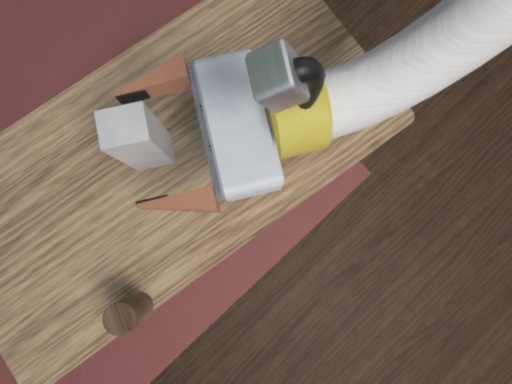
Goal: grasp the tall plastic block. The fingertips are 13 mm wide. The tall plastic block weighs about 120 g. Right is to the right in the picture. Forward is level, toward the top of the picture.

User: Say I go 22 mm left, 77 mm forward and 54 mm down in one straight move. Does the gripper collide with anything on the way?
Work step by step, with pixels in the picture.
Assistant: Path of the gripper's tip: (128, 151) to (130, 90)
Height above the table: 92 mm to 37 mm
After 61 mm, a finger hits the tall plastic block at (162, 151).
Answer: Yes
